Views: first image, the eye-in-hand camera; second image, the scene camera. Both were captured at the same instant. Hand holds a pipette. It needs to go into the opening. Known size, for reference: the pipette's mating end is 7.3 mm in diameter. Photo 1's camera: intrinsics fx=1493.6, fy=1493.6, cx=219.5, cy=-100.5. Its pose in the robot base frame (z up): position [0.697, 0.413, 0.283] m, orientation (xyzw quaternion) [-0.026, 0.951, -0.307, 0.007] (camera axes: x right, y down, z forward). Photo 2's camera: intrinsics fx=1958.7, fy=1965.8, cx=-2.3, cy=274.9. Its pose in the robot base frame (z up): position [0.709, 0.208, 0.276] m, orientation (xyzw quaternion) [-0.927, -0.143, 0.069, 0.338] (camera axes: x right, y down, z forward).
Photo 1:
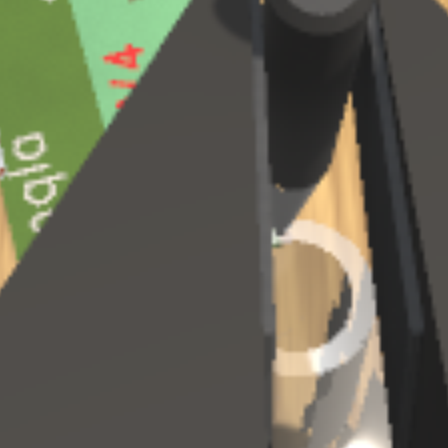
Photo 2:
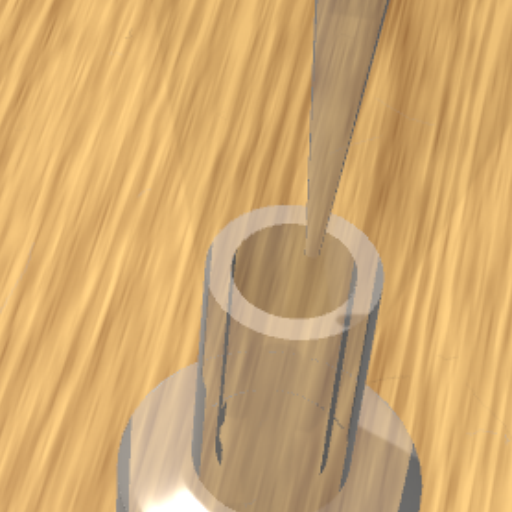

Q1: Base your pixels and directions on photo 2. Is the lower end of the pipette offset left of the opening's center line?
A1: no
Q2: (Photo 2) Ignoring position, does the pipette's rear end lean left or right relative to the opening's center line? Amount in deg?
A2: right, 1 degree
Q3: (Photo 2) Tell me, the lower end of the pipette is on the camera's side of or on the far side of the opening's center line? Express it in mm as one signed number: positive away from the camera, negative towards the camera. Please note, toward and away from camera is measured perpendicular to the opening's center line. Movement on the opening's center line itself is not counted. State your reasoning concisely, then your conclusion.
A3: Photo 2: lower end at (312,253), opening at (294,270)
Photo 1: lower end at (280,229), opening at (294,295)
Let g be the gap along the axis, d the offset away from photo 2's camera, and s the offset to the right in photo 2
s ≈ 1.6 mm
In photo 2 it looks 2.0 mm out along the axis: 0.65 g + 0.76 d = 2.0
In photo 1 it looks 7.0 mm out along the axis: 0.36 g - 0.91 d - 0.19 s = 7.0
Solving: g = 8.5 mm, d = -4.7 mm
Final answer: -4.7
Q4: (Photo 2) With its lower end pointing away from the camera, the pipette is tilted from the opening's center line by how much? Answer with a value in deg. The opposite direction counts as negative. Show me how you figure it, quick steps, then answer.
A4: If it were straight, the pipette would be seen about 41° from end-on
It's seen about 52° from end-on
Its rear end leans 52 - 41 = 11° away from the camera, so its lower end points towards the camera
Final answer: -11
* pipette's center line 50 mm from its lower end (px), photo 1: (301,99)
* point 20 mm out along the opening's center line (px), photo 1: (302,226)
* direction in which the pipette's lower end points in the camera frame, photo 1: [0.00, 0.42, 0.91]
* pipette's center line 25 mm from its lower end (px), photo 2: (344,47)
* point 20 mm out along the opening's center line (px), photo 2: (310,140)
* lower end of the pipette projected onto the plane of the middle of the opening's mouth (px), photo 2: (305,305)
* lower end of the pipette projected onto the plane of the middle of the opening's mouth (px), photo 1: (277,258)
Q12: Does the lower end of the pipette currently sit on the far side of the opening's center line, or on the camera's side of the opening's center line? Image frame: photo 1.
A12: far side
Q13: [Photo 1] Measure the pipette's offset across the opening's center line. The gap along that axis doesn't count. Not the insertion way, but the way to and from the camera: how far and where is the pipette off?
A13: 4.3 mm too far from the camera
